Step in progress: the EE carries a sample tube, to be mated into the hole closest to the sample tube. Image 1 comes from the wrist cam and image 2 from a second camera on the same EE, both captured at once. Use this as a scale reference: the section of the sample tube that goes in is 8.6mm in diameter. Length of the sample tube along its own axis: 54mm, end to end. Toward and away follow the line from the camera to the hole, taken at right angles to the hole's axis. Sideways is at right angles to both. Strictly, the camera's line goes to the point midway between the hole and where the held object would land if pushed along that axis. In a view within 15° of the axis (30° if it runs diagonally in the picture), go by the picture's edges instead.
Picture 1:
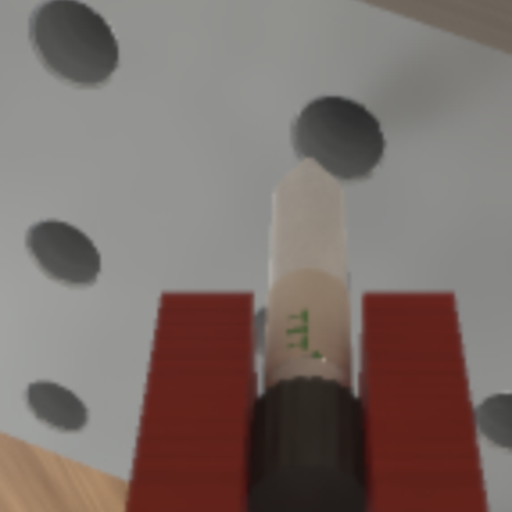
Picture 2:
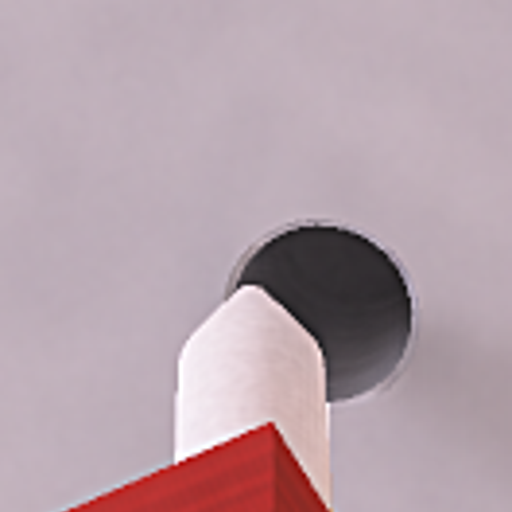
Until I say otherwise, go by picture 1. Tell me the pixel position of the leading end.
(308, 165)

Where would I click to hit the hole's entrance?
(338, 140)

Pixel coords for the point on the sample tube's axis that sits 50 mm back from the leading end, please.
(308, 469)

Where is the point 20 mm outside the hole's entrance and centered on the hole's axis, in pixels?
(286, 233)

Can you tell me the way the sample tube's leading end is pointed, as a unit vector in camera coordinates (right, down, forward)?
[-0.01, -0.67, 0.74]

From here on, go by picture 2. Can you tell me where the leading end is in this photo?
(250, 300)

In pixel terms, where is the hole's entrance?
(320, 318)

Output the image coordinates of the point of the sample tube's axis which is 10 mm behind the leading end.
(251, 395)

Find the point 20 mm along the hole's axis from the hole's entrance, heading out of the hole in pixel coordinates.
(277, 430)

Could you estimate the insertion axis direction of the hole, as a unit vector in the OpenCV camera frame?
[0.14, -0.45, 0.88]

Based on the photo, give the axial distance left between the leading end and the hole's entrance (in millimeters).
2 mm

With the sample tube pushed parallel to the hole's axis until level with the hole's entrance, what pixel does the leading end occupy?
(255, 291)

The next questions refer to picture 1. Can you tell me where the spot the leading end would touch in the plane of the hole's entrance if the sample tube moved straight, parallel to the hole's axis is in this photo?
(313, 157)

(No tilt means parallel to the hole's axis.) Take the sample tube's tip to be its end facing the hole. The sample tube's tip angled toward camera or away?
away

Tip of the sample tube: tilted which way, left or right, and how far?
16° to the left

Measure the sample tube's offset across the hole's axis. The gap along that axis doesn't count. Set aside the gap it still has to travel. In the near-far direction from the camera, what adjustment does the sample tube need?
Move it nearer the camera.

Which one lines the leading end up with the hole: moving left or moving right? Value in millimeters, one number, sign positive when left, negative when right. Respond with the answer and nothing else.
-2

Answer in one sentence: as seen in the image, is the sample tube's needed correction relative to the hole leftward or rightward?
Its needed correction is rightward.
